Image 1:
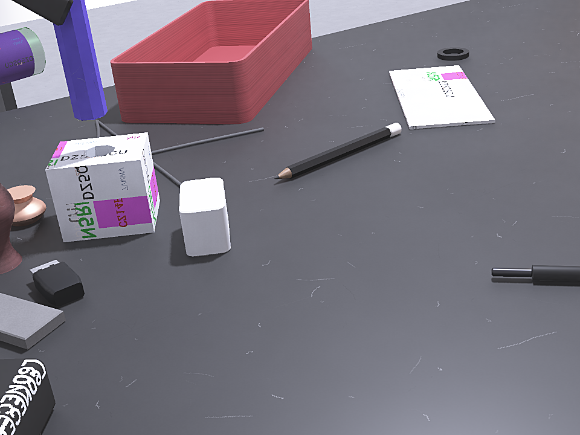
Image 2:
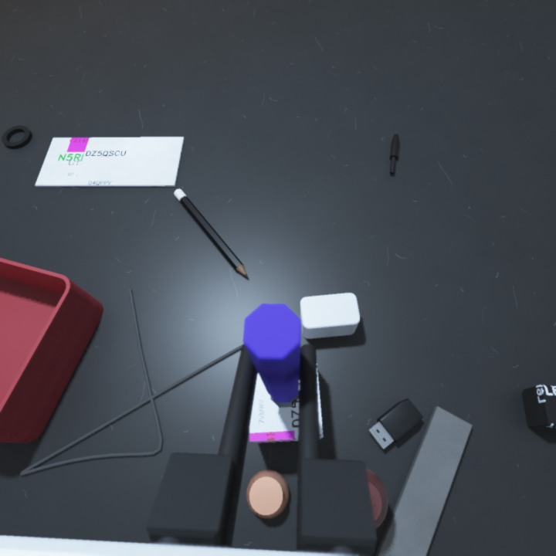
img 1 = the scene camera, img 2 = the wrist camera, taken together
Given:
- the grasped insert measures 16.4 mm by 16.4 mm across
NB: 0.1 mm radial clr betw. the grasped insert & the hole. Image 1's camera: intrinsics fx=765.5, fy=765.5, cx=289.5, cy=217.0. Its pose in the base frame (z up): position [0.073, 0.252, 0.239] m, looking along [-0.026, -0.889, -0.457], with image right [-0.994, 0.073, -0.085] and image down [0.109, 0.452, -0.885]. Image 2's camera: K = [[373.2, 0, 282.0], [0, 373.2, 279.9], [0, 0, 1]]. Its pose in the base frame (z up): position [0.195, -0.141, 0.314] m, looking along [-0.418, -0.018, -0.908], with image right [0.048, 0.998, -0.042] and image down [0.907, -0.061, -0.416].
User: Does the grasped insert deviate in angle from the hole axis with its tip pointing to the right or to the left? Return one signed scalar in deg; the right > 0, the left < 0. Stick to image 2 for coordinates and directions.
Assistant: -1
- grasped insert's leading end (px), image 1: (91, 115)
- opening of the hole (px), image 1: (98, 150)
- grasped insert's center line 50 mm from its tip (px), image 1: (71, 22)
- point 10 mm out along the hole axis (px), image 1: (95, 133)
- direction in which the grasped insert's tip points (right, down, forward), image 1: [0.08, 0.88, 0.46]
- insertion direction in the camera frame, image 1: [0.09, 0.89, 0.46]
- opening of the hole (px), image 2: (284, 392)
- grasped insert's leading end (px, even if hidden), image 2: (283, 386)
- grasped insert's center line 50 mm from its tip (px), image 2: (279, 367)
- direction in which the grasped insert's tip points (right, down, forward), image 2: [0.03, 0.42, 0.91]
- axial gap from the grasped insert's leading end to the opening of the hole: 20.6 mm
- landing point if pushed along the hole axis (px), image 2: (284, 392)
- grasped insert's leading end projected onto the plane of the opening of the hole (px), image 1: (98, 150)
